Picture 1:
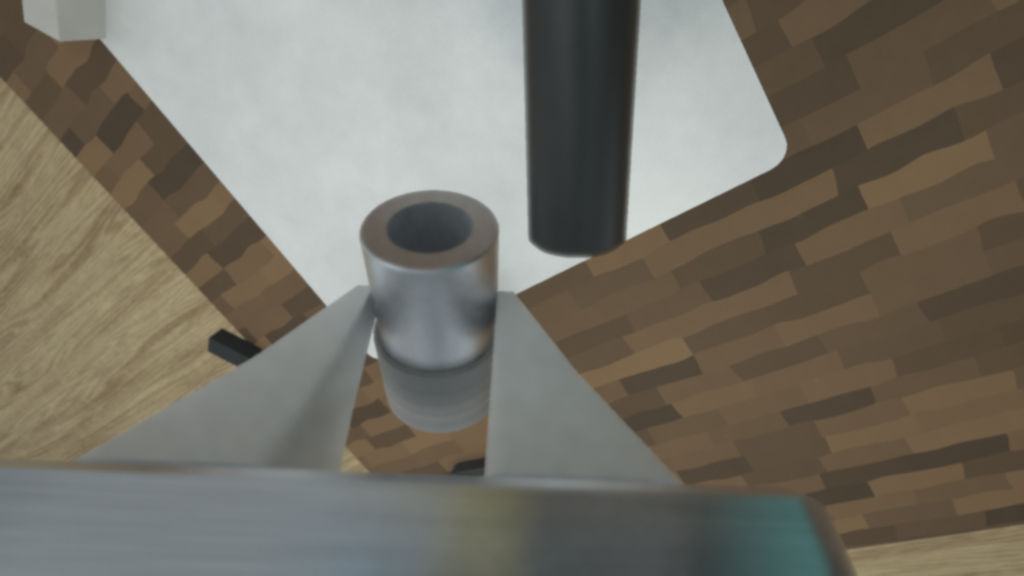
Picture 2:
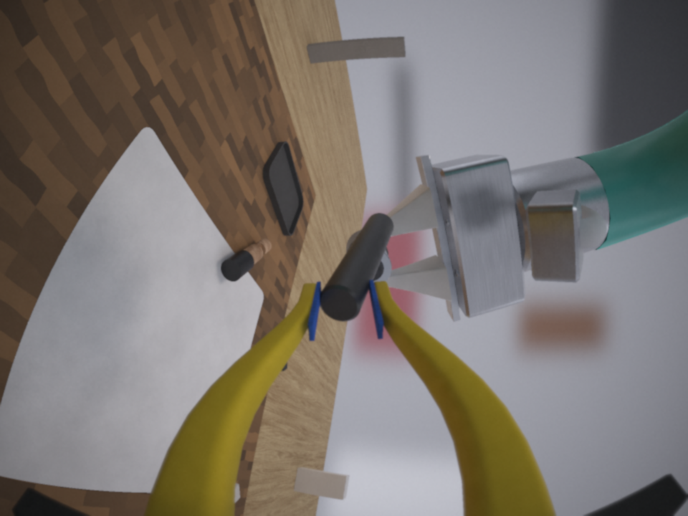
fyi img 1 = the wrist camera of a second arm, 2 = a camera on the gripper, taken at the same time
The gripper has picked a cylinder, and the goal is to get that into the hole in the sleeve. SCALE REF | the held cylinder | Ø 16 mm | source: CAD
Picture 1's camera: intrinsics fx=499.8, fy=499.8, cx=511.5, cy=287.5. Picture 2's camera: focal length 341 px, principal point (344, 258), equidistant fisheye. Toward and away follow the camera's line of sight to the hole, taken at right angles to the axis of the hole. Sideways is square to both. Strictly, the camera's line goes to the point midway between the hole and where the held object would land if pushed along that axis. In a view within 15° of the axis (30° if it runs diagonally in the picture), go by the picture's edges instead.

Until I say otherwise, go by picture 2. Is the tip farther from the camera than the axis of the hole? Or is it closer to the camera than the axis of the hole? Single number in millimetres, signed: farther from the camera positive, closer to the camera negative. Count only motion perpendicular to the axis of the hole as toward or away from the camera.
-25.5

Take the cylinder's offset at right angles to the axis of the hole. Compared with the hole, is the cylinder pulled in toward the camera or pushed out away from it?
Pulled in

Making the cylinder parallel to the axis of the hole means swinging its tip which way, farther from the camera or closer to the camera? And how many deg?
3° farther

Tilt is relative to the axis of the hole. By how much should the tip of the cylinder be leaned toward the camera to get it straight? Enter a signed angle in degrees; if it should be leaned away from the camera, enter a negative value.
-3°

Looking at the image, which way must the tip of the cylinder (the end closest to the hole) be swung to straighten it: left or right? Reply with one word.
left

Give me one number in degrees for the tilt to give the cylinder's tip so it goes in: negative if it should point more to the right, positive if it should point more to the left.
+18°
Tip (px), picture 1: (576, 242)
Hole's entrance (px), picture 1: (430, 226)
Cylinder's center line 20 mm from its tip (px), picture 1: (578, 116)
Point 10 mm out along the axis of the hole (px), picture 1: (426, 180)
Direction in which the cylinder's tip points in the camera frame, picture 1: [0.04, 0.91, 0.42]
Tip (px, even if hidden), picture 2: (380, 225)
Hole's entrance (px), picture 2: (370, 268)
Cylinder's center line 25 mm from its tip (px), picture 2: (371, 241)
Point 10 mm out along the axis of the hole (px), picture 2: (371, 274)
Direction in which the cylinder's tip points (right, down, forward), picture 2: [0.27, -0.42, 0.87]
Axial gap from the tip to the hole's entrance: 6.8 mm
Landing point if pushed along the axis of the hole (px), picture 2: (379, 223)
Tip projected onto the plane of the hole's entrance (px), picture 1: (571, 272)

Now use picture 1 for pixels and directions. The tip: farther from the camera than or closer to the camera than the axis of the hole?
Closer

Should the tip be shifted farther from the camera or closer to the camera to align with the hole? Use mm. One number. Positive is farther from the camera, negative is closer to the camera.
12.7

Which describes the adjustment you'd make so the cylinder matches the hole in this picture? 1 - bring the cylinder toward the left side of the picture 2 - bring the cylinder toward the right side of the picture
1

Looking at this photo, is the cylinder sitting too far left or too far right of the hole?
It's sitting too far right.
